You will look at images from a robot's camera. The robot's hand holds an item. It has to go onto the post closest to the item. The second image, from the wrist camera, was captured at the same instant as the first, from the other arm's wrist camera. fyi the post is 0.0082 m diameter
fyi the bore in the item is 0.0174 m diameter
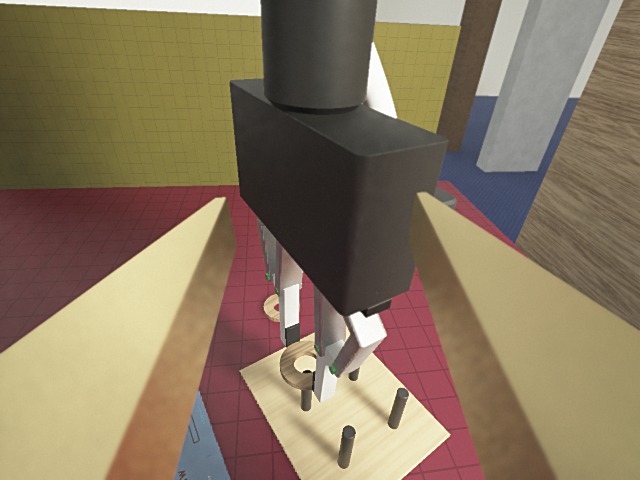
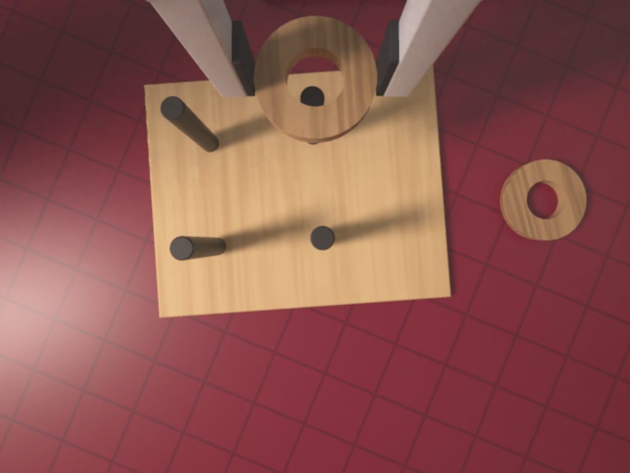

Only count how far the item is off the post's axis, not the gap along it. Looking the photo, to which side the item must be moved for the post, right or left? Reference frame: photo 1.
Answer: Right
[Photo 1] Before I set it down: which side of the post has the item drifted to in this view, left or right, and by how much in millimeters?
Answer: Left, 1 millimeter
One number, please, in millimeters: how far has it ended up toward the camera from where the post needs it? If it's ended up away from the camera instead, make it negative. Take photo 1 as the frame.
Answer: -1 mm
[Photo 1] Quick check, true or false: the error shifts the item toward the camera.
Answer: False
